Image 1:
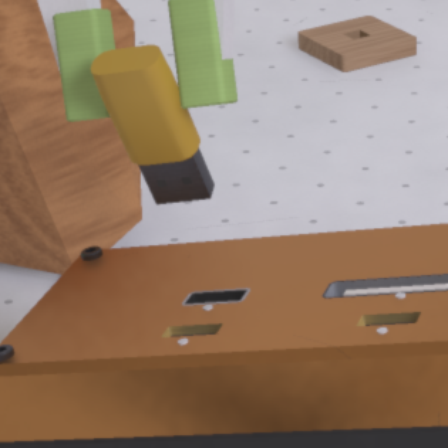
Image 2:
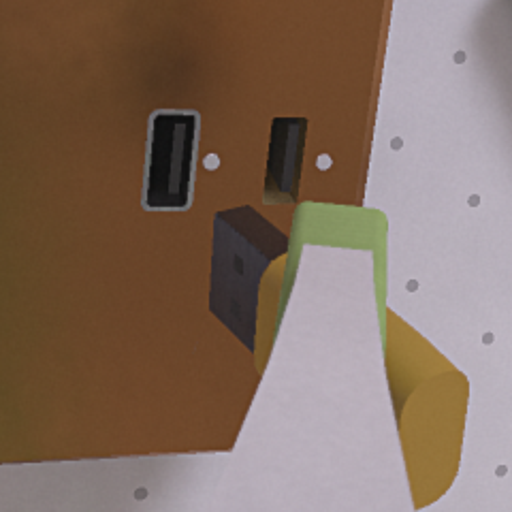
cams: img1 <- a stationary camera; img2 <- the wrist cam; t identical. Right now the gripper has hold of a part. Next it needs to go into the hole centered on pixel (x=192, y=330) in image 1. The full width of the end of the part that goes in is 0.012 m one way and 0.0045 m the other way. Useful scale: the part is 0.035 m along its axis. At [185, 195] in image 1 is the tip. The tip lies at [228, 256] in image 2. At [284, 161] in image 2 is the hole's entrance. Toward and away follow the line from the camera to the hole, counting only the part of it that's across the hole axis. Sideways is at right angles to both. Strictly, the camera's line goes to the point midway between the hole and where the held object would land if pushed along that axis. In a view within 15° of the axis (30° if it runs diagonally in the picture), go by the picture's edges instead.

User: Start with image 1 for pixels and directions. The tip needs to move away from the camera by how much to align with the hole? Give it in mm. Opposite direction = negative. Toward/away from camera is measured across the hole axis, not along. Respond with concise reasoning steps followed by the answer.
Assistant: Image 1: tip at [185, 195], hole at [192, 330]
Image 2: tip at [228, 256], hole at [284, 161]
Let g be the gap along the axis, d the offset away from image 1's camera, and s the offset to the right in image 1
s ≈ 5.7 mm
In image 1 it looks 26.8 mm out along the axis: 0.91 g + 0.41 d = 26.8
In image 2 it looks -10.3 mm across the axis (right is positive): -0.99 d + 0.11 s = -10.3
Solving: g = 24.5 mm, d = 11.0 mm
So: -11.0
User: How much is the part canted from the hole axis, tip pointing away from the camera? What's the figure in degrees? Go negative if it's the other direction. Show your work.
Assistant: If it were straight, the part would be seen about 70° from end-on
It's seen about 53° from end-on
Its back end leans 70 - 53 = 17° closer to the camera, so its tip points farther from the camera
So: 17
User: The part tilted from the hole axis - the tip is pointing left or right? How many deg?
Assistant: Right, 8°
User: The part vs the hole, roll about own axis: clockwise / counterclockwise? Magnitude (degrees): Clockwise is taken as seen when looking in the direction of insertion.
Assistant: Counterclockwise, 3°
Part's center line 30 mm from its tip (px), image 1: [134, 80]
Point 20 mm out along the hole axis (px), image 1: [168, 241]
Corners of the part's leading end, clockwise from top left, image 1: [160, 190], [215, 184], [211, 199], [156, 205]
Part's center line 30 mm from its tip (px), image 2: [395, 409]
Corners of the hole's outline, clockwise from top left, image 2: [272, 117], [308, 117], [297, 204], [261, 204]
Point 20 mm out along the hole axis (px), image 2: [326, 237]
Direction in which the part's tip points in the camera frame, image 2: [-0.53, -0.30, 0.79]
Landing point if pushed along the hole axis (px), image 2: [190, 159]
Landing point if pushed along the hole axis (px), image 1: [213, 302]
